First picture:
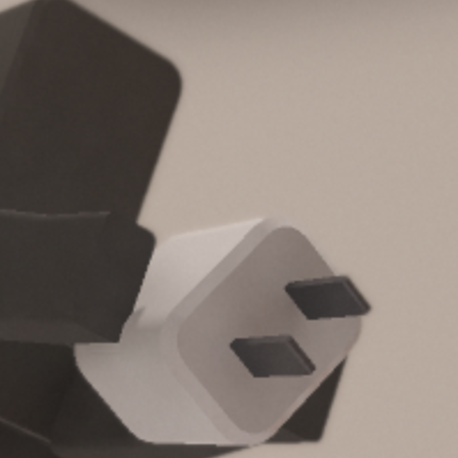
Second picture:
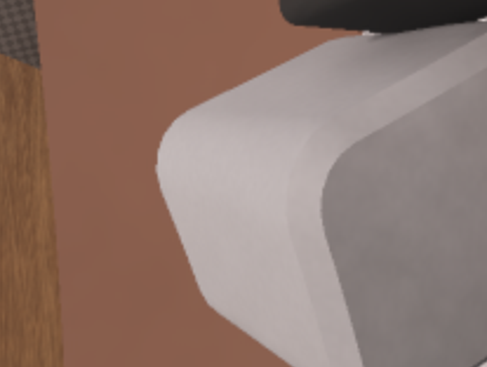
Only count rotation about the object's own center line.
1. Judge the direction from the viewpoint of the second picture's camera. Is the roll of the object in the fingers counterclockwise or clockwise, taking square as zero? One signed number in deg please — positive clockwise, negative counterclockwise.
-25
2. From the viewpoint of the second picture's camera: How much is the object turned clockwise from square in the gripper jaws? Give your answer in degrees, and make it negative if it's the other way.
-25
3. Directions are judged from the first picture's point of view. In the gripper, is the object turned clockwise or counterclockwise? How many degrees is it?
25 deg clockwise
